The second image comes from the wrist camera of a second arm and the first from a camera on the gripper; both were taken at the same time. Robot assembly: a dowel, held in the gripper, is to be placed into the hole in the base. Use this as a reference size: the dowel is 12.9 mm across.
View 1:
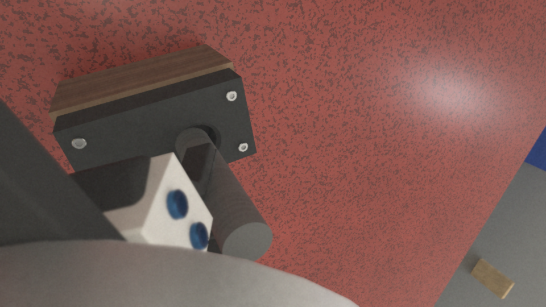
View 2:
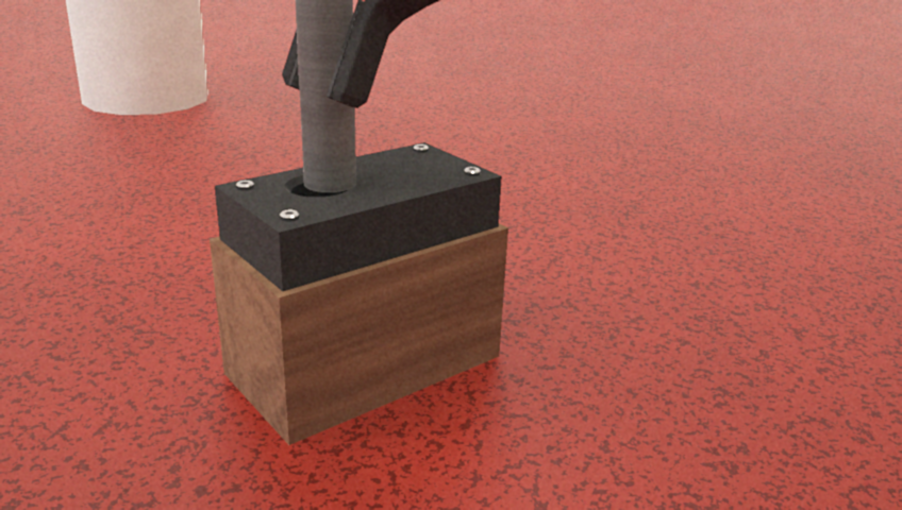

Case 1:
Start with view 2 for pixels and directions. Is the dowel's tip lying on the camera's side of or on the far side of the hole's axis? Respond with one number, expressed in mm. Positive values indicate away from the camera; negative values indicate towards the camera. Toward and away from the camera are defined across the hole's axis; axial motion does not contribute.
1
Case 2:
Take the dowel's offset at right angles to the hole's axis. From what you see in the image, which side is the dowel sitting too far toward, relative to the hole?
The right
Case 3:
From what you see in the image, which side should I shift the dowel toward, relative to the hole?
The left
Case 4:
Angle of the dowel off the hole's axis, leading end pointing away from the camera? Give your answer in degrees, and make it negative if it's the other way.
0
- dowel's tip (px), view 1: (192, 143)
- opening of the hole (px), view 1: (200, 142)
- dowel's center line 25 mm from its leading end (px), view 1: (210, 176)
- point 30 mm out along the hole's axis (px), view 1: (224, 182)
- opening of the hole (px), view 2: (318, 185)
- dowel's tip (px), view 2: (330, 183)
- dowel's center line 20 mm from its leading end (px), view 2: (327, 103)
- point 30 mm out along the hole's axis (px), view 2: (313, 62)
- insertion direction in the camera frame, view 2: [-0.03, 0.90, 0.44]
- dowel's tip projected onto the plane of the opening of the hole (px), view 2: (330, 183)
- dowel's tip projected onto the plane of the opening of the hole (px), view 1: (192, 143)
